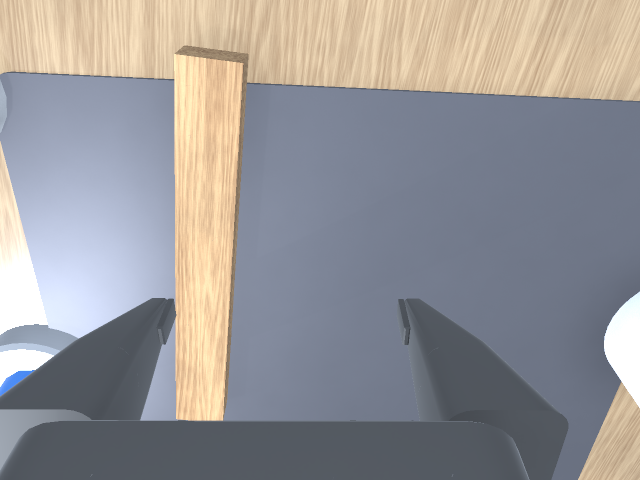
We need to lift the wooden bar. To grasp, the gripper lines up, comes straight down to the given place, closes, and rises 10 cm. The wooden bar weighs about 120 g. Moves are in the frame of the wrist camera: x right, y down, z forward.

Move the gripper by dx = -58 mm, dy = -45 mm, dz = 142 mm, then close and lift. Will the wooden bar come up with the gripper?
Yes

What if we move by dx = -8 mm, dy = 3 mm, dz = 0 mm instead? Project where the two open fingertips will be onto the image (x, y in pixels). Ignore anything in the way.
(148, 315) and (370, 316)

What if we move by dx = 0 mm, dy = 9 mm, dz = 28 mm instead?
(195, 322) and (386, 323)

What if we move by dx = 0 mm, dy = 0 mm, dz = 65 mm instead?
(215, 287) and (375, 288)
